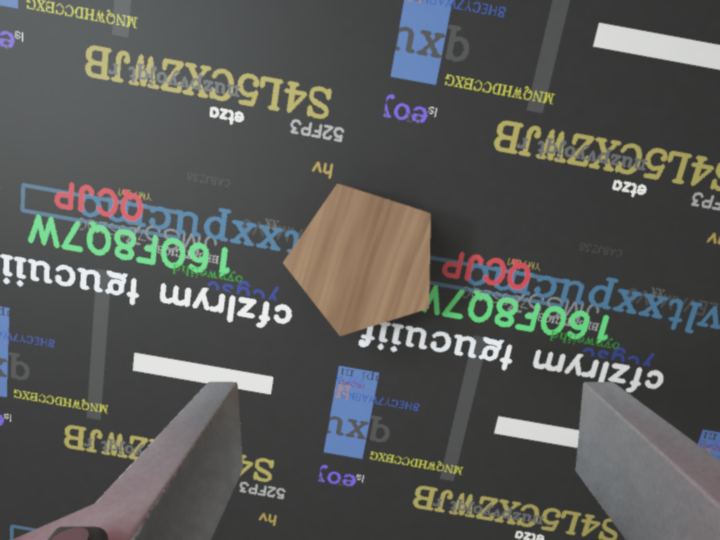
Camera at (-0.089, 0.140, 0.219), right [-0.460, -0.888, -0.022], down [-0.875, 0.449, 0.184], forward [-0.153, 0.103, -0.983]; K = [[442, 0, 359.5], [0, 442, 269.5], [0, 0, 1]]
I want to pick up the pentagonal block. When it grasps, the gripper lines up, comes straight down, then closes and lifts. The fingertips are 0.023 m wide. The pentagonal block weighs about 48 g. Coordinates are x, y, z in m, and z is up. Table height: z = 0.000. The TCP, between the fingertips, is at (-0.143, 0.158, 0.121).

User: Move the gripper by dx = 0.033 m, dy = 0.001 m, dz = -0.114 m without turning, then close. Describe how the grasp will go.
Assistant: It's held firmly, and lifts cleanly.

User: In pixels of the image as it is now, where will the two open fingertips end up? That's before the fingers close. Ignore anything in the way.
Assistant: (272, 246) and (441, 245)

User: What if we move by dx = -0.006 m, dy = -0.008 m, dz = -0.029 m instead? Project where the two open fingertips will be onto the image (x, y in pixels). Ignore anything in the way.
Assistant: (299, 380) and (567, 381)

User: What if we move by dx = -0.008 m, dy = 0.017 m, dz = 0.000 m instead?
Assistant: (195, 480) and (524, 482)
